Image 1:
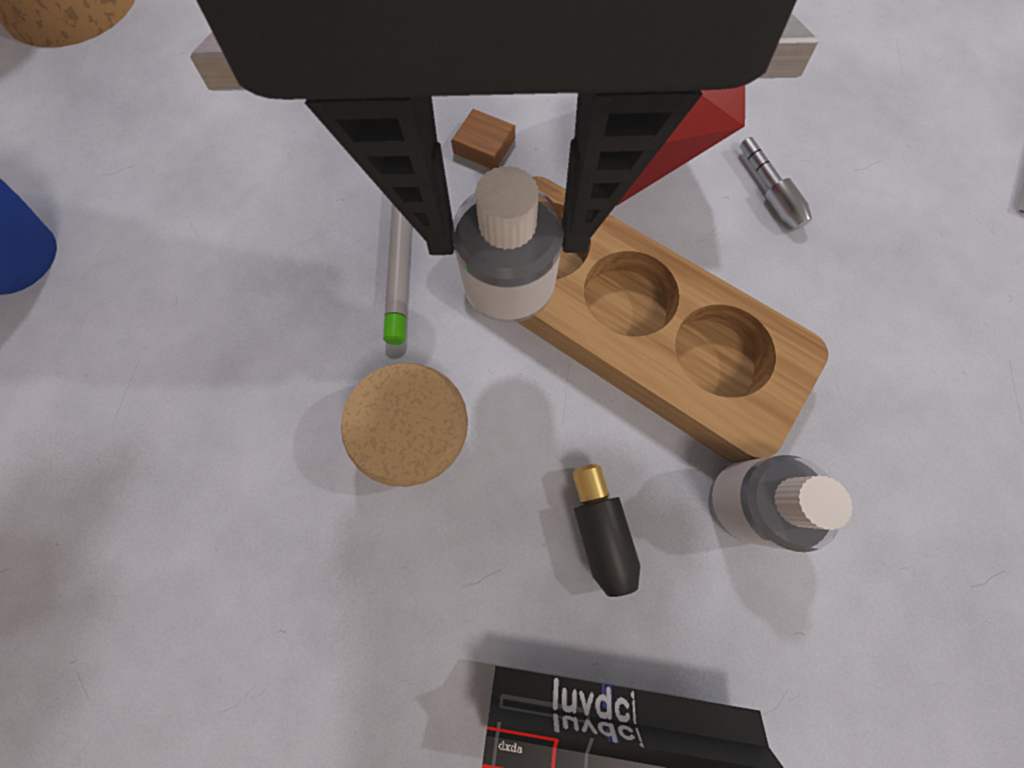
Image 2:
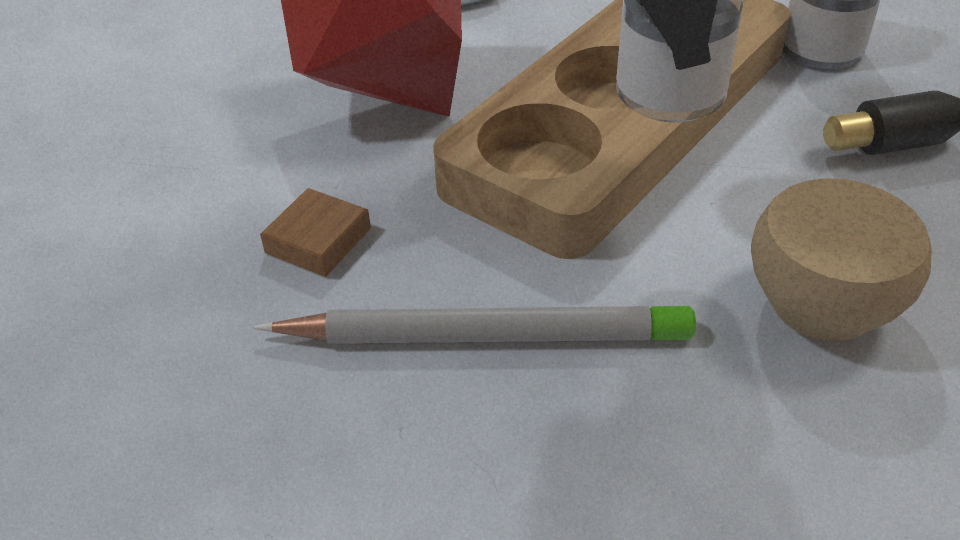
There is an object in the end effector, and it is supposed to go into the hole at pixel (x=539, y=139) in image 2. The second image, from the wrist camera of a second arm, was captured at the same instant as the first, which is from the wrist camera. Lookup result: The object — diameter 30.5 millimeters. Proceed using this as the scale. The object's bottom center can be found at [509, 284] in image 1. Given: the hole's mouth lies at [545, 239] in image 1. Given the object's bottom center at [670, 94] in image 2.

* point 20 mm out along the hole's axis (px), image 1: [548, 207]
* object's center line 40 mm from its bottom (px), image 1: [507, 202]
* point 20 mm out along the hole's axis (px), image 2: [540, 85]
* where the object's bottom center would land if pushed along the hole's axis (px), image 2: [660, 169]
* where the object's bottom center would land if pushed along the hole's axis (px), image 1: [510, 317]

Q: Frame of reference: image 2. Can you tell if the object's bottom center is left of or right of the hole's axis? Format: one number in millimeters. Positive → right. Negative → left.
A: 37.4

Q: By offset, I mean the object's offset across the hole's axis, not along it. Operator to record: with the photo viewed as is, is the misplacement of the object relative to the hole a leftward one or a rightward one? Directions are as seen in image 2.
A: Rightward

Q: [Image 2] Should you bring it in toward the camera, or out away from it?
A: Out away from it

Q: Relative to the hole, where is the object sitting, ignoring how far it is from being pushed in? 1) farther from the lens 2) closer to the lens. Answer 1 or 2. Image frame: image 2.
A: 2
